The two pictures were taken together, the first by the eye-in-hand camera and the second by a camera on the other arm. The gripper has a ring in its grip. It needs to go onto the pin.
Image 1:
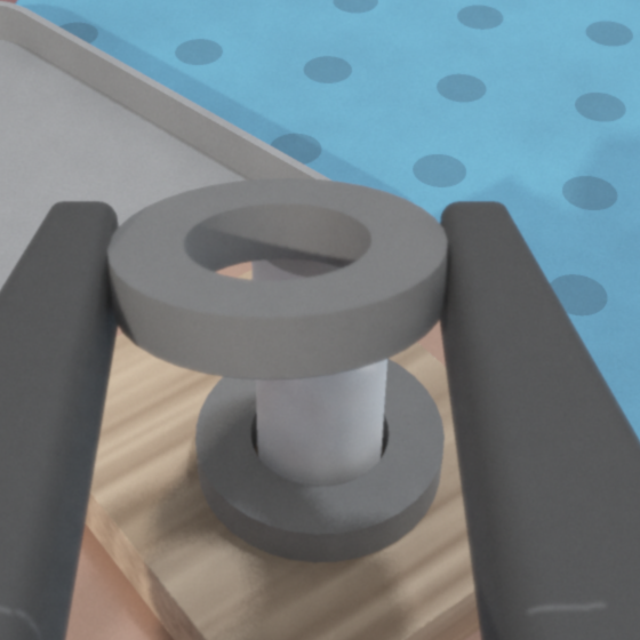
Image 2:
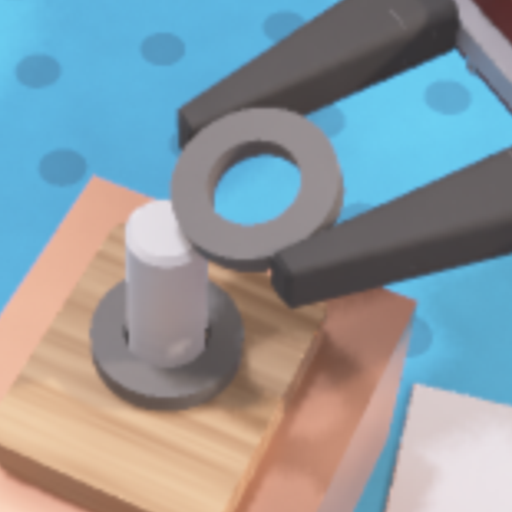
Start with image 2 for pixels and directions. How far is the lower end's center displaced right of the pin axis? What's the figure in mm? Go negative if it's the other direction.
19.2
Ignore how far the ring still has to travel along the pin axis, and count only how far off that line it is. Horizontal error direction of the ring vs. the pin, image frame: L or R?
R
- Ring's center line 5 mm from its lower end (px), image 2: (255, 185)
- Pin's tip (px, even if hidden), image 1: (323, 219)
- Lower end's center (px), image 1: (279, 297)
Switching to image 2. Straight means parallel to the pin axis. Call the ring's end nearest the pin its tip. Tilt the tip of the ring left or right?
Left
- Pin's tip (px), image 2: (166, 228)
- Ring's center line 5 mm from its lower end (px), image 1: (278, 255)
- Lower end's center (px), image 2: (260, 197)
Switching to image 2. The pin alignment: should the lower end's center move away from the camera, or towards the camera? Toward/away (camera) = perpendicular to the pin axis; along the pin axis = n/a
Towards
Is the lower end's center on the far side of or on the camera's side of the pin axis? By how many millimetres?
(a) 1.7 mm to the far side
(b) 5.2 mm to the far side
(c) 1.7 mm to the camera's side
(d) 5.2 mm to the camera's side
b
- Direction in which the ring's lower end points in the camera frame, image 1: [0.02, 0.90, 0.43]
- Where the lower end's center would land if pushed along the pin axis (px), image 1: (279, 332)
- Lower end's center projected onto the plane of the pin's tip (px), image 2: (259, 212)
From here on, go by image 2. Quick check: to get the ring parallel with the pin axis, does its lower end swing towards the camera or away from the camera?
Towards
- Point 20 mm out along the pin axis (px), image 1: (325, 81)
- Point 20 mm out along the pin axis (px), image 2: (167, 169)
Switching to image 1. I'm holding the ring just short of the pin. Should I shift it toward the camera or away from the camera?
I should shift it away from the camera.
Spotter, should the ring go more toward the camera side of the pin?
No
